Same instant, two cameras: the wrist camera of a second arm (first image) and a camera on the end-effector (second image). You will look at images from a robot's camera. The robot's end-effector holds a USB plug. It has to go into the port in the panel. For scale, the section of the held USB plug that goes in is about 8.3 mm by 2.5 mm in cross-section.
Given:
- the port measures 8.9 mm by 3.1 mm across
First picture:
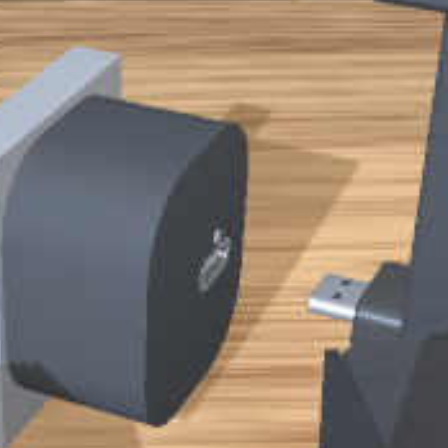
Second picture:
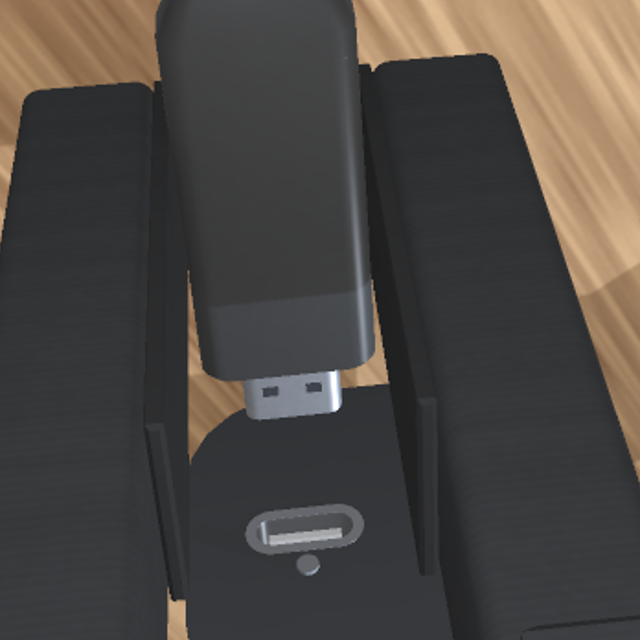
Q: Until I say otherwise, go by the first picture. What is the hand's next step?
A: It's lined up and straight, so push it straight in.
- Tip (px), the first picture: (317, 291)
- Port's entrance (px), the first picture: (214, 264)
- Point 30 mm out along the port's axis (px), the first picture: (428, 317)
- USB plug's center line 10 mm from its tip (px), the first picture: (389, 309)
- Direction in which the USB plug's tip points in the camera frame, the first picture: [-0.89, -0.27, 0.36]
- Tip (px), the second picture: (294, 408)
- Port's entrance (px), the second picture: (304, 528)
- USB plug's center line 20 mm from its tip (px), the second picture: (275, 223)
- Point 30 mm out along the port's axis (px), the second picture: (278, 273)
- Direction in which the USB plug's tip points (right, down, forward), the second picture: [0.06, 0.84, 0.54]
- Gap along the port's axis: 15 mm
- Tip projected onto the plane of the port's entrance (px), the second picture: (306, 526)
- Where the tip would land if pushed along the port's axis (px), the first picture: (214, 266)

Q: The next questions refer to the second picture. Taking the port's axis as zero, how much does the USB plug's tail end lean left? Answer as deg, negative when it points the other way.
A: 0
